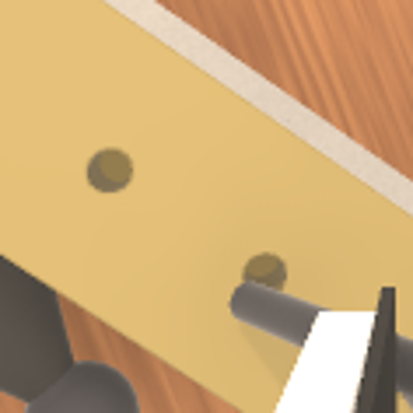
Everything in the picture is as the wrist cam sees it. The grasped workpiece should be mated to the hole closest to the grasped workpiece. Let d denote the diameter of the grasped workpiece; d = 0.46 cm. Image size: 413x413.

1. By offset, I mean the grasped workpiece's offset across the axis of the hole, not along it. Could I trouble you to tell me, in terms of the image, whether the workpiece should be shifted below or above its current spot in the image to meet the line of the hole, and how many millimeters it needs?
Above, 3 mm

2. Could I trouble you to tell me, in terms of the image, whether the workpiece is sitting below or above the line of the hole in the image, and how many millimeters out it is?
Below, 3 mm

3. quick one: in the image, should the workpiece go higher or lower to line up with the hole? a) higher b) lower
a

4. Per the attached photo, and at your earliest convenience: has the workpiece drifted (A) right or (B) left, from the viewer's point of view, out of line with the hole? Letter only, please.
B

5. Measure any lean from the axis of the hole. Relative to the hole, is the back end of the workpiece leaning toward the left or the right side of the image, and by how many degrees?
Toward the right side, 20 degrees

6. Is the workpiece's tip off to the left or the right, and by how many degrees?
The left, 20°
